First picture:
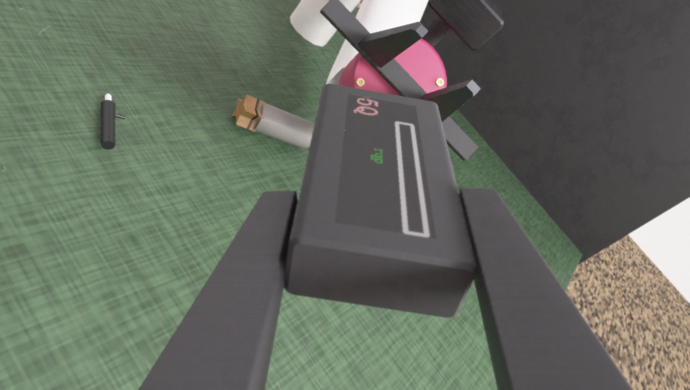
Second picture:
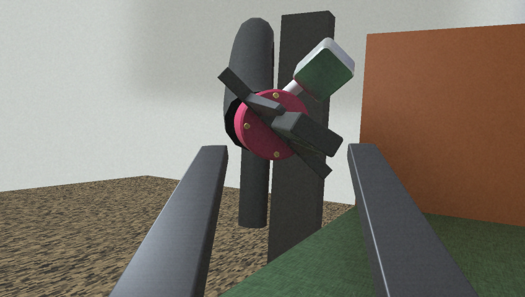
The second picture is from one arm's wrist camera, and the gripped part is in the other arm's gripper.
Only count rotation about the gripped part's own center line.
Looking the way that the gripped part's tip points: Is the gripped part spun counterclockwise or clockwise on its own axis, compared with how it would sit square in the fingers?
Clockwise
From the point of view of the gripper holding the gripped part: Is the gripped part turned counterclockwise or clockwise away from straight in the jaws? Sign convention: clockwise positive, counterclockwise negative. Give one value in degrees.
12.3
